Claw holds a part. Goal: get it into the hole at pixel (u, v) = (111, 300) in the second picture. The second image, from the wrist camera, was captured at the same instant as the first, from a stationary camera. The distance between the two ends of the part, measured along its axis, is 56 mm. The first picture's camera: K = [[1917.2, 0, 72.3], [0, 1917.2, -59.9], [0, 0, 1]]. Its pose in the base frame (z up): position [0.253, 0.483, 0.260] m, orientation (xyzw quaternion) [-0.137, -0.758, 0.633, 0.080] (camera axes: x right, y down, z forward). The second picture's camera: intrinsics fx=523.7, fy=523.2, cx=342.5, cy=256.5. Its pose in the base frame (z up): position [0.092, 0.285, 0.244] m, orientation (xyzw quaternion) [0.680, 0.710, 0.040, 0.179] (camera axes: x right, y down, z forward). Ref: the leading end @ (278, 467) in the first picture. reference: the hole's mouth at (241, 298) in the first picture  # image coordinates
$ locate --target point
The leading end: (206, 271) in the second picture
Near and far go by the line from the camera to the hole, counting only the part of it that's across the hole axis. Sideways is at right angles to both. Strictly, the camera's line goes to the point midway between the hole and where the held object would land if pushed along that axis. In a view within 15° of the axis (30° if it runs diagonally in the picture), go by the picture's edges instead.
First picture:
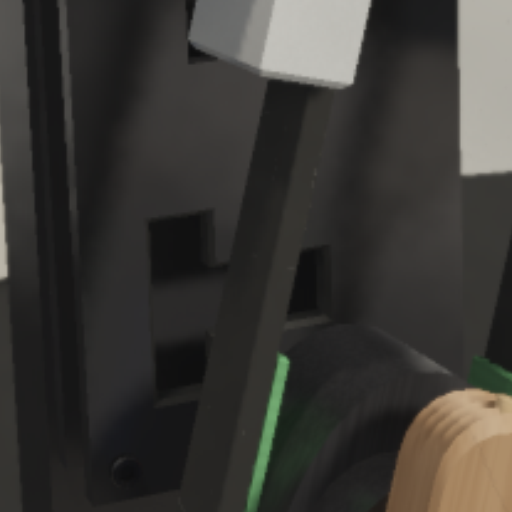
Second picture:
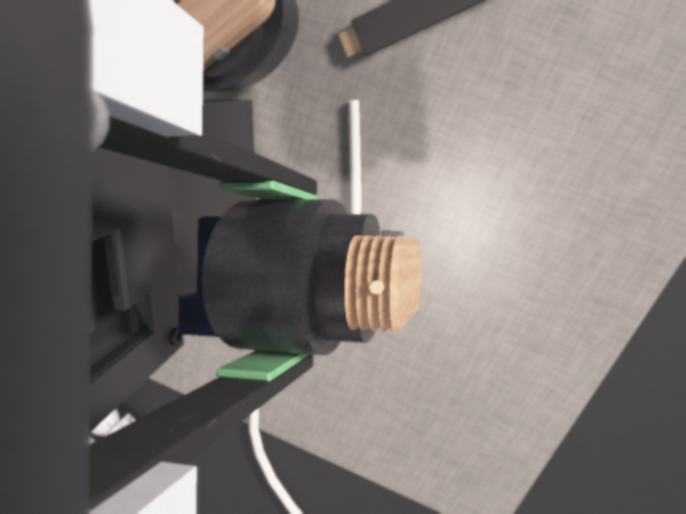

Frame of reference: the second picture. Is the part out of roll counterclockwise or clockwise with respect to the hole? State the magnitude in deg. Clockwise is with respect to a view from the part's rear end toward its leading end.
clockwise, 16 degrees

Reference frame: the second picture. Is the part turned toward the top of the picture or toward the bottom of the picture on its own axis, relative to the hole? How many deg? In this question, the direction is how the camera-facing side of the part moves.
up, 16 degrees

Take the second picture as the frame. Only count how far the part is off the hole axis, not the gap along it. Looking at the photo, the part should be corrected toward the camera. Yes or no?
Yes

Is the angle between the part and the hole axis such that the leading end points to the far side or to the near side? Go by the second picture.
far side

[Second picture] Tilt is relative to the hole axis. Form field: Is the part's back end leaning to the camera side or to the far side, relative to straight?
The back end leans 3° to the camera side.

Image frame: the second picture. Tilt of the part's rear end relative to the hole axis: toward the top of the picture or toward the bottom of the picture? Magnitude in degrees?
up, 2 degrees

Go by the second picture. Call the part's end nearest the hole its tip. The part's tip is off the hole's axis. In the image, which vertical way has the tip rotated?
Down

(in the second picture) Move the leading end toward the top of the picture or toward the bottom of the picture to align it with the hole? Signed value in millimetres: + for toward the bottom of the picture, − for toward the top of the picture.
9.4

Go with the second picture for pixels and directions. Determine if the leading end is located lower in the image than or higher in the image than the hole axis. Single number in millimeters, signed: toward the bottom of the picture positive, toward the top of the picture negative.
-9.4
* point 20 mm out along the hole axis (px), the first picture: (293, 342)
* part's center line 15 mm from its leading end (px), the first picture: (324, 505)
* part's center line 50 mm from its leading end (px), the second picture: (388, 278)
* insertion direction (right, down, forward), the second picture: [-0.98, -0.07, 0.19]
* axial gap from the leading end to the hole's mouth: 12.7 mm
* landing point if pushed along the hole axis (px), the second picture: (163, 268)
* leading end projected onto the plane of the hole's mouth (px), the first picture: (246, 435)

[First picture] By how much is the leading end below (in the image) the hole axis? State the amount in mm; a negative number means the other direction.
15.7

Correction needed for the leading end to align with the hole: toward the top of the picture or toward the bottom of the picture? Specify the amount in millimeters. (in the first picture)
up, 15.7 mm
